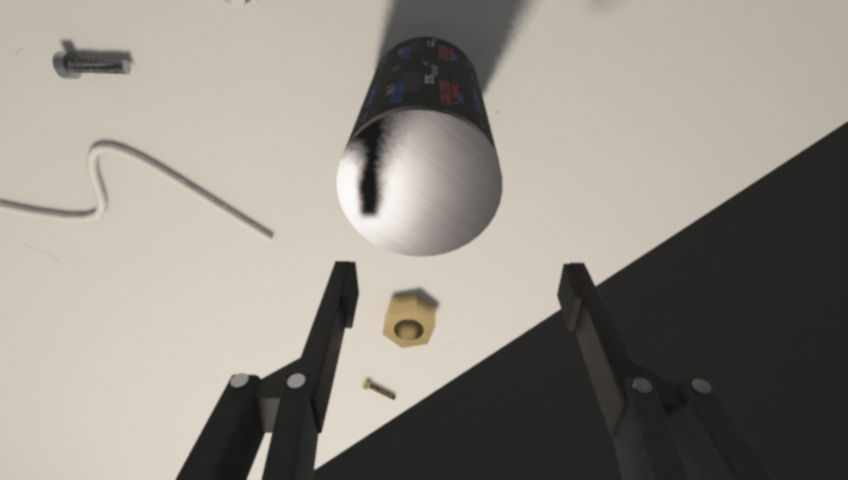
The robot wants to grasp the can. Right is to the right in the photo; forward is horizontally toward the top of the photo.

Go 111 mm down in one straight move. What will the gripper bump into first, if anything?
The can
